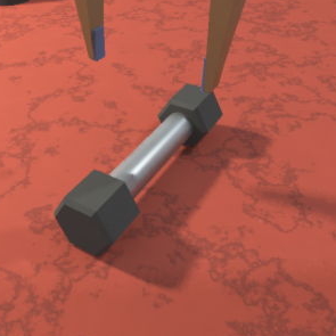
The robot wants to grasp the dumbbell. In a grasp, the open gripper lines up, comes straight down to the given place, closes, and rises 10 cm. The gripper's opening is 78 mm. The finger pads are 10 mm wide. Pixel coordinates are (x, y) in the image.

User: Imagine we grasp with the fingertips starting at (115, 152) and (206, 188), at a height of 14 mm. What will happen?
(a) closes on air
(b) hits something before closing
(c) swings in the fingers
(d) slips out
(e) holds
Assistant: e
